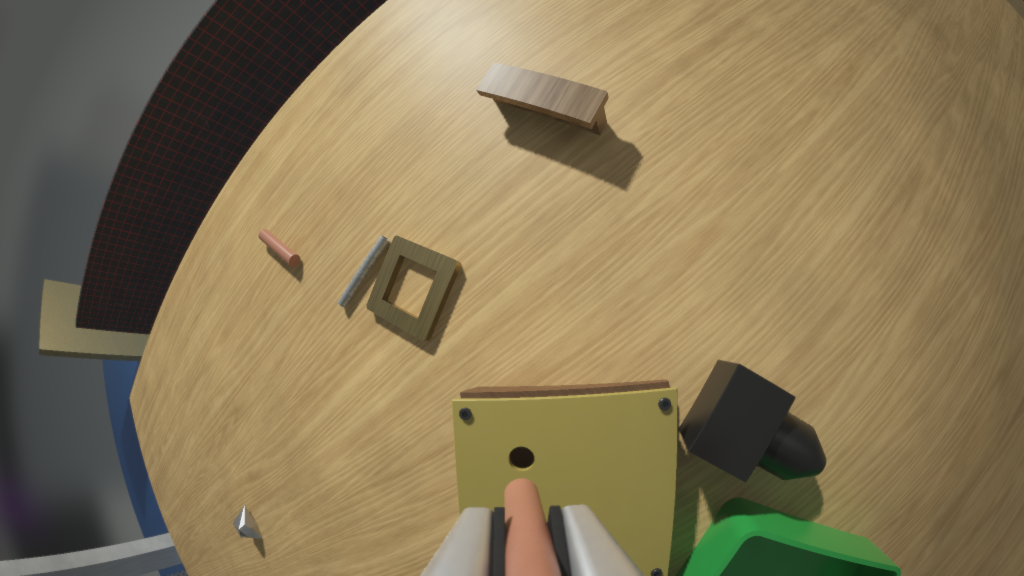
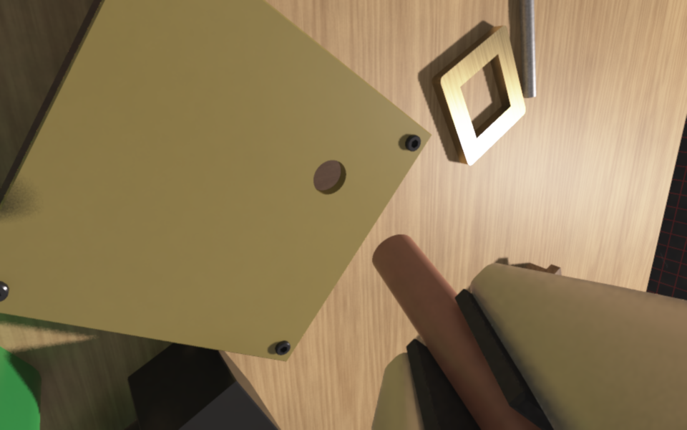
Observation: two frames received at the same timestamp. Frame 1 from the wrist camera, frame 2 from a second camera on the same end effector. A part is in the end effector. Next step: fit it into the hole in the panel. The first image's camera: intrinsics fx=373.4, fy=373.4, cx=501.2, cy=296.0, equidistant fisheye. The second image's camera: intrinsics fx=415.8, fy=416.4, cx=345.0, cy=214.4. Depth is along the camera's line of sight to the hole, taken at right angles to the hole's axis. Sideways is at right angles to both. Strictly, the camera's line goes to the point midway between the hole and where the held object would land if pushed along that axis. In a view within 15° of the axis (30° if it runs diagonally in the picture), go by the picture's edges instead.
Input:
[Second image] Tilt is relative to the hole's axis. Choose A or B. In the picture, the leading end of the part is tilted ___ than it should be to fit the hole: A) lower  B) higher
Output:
B

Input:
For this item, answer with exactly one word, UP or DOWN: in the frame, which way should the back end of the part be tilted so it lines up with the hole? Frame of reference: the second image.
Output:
UP

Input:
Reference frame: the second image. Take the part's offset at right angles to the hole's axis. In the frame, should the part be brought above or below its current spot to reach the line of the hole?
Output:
Above

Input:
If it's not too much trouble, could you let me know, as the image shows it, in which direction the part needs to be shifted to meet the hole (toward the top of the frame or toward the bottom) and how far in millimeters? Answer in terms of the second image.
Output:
Toward the top of the frame, 4.2 mm
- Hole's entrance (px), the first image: (521, 458)
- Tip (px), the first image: (521, 493)
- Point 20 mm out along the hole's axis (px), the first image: (514, 475)
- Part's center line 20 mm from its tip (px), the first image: (525, 523)
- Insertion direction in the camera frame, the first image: [0.17, 0.13, 0.98]
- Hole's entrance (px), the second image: (330, 177)
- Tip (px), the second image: (393, 253)
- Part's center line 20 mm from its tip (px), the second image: (445, 324)
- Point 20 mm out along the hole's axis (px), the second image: (366, 206)
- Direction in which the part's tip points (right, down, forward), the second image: [-0.37, -0.55, 0.75]
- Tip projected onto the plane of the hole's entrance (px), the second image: (321, 190)
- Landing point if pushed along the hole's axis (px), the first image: (532, 459)
